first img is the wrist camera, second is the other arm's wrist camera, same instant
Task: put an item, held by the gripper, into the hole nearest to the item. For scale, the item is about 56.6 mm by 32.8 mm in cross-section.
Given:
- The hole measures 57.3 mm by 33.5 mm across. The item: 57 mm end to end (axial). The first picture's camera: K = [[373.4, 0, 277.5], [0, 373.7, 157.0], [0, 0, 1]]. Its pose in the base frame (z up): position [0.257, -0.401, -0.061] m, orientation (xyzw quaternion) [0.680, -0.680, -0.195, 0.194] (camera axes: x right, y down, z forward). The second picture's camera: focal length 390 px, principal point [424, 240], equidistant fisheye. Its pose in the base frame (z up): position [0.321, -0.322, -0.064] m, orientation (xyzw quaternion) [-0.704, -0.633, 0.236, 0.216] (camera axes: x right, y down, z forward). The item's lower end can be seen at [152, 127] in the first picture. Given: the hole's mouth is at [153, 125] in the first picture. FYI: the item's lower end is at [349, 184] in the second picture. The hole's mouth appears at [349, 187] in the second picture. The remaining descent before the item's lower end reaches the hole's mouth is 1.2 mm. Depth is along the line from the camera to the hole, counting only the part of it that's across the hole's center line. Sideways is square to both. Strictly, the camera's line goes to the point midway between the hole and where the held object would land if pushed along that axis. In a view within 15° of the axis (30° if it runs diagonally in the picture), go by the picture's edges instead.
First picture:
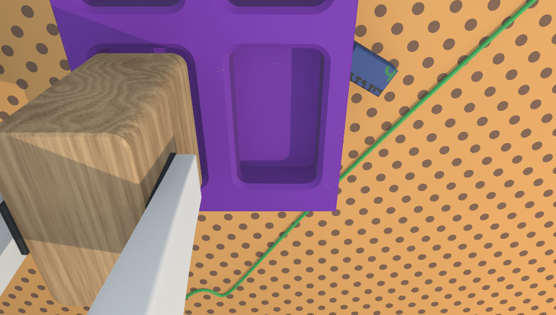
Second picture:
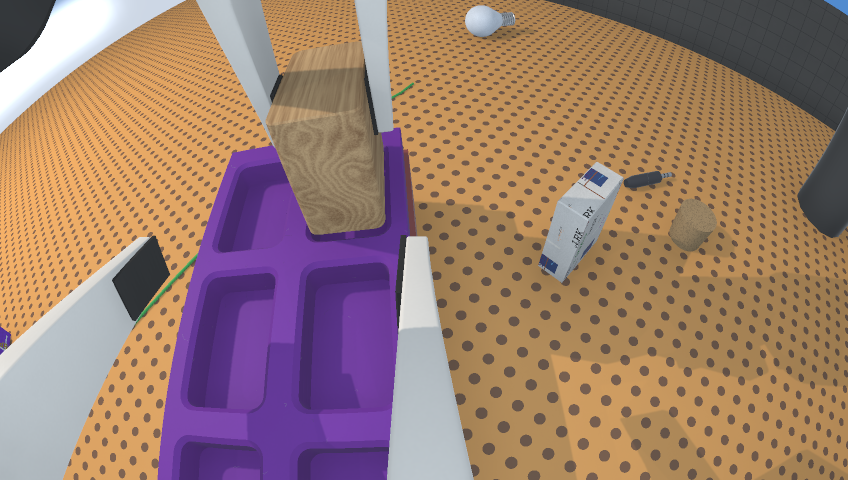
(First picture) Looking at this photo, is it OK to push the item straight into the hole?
Yes. It's lined up and straight, so guide it straight in.
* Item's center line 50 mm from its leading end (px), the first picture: [97, 215]
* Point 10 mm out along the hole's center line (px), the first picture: [145, 138]
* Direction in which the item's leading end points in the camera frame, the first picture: [0.00, -0.53, 0.85]
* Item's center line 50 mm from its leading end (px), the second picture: [325, 92]
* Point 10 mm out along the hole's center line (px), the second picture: [345, 171]
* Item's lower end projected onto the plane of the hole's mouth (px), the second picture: [349, 186]
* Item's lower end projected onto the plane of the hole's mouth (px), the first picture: [153, 125]
